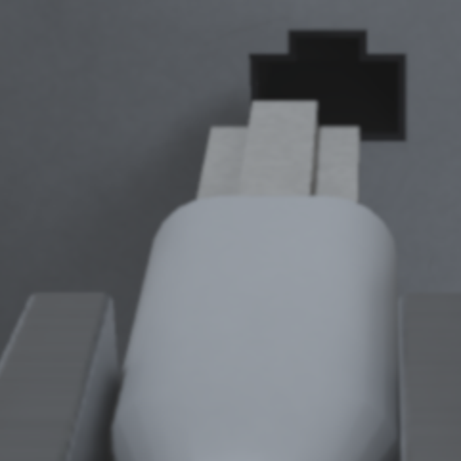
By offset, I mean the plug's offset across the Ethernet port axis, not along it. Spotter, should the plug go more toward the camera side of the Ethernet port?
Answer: Yes

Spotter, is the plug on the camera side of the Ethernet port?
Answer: No

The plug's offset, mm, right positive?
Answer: -3.0 mm

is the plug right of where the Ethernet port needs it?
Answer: no
